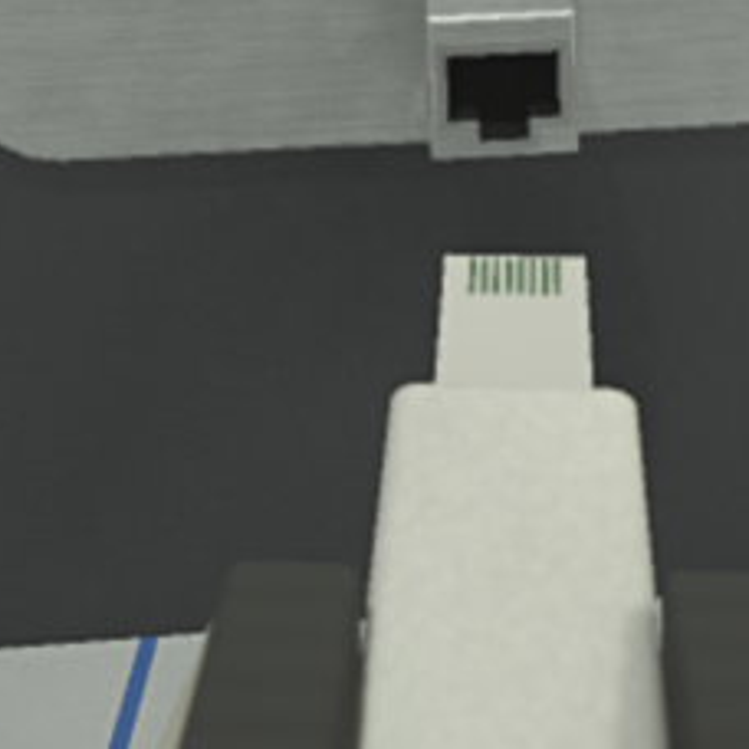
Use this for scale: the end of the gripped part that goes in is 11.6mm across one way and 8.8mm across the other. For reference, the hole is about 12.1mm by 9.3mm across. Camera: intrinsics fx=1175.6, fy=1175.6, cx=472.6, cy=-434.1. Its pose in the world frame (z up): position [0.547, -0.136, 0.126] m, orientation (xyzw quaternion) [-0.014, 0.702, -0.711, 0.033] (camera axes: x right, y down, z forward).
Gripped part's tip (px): (515, 286)
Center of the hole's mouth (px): (503, 86)
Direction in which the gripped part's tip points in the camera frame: [0.04, -0.24, 0.97]
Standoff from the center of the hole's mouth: 24 mm
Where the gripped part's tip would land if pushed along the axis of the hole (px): (493, 149)
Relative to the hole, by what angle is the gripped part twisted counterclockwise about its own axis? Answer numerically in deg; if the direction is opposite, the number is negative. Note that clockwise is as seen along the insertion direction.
-0.6
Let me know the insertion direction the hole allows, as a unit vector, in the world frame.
[0.12, -0.99, 0.00]
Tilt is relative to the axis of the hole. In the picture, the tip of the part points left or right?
right
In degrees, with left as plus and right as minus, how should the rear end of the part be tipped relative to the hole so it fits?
-8.1°
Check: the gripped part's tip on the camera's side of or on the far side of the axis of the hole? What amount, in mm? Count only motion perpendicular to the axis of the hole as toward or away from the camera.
Far side, 6 mm
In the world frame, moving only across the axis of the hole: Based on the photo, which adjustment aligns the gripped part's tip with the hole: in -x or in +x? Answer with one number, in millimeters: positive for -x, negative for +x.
+1
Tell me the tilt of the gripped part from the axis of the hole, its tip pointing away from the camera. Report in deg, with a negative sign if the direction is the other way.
-13.8
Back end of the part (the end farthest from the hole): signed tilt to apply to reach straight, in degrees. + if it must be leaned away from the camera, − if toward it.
-13.8°
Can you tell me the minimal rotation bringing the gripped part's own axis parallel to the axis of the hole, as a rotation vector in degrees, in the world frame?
[15, 2, 6]
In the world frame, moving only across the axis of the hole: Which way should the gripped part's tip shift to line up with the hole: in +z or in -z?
+z
